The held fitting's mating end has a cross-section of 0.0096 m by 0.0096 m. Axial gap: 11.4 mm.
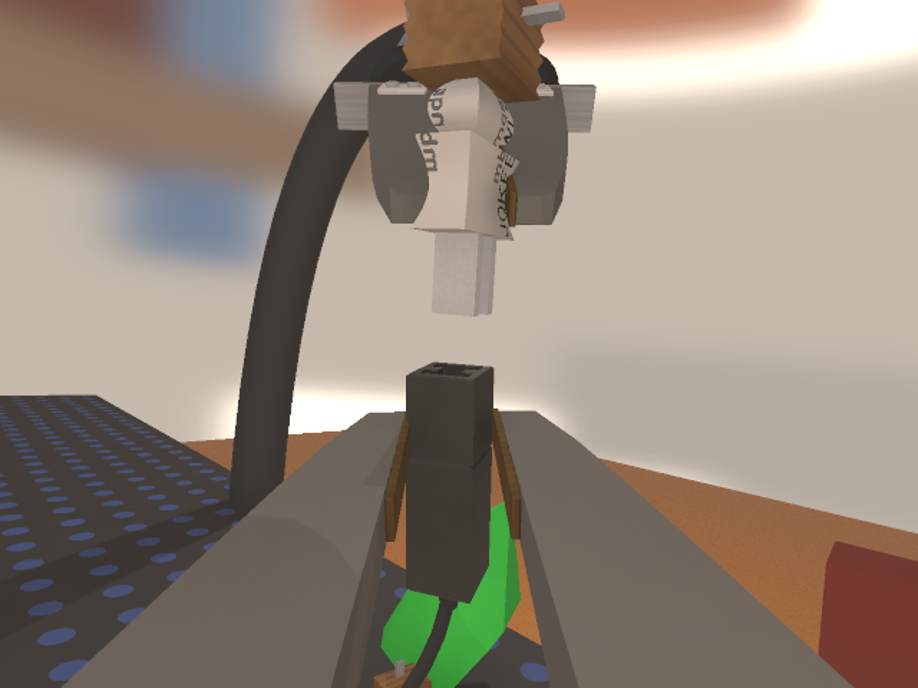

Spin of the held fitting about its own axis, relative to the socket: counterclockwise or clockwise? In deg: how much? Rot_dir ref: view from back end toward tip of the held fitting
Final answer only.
clockwise, 7°

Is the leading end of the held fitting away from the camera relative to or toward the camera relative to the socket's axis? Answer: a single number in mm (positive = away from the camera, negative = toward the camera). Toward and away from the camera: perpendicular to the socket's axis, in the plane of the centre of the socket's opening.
3

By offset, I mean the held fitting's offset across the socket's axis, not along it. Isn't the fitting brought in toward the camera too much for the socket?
No

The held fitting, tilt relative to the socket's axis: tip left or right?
left

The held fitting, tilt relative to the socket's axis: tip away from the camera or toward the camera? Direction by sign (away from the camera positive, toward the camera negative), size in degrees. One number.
-1

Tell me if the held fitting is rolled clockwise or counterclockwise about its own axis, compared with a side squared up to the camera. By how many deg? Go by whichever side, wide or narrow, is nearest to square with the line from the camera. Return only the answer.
clockwise, 25°

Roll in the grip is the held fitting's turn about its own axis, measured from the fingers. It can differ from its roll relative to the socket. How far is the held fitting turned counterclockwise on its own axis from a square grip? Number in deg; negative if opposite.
-26
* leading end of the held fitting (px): [462, 313]
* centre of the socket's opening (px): [451, 369]
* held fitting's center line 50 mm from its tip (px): [476, 61]
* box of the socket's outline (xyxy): [421, 363, 481, 376]
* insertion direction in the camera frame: [-0.02, 0.99, 0.16]
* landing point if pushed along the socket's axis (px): [461, 366]
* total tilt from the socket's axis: 3°
